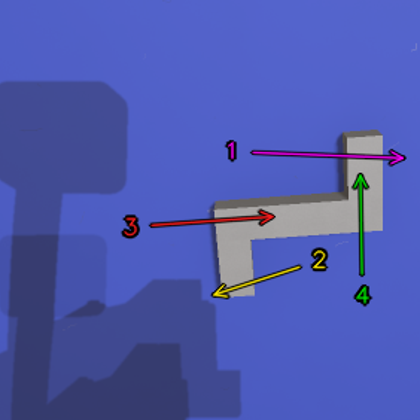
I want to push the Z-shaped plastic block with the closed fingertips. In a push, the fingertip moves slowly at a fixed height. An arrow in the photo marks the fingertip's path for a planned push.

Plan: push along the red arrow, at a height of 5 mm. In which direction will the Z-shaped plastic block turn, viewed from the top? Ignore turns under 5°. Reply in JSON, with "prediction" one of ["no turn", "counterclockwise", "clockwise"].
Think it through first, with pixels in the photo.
The push goes from [151, 225] to [272, 216].
In the photo, it goes mostly right.
The center of mass is at [297, 215].
The push's line passes through the center of mass.
Pushing right, through the center of mass, slides it with almost no turn.
Answer: {"prediction": "no turn"}
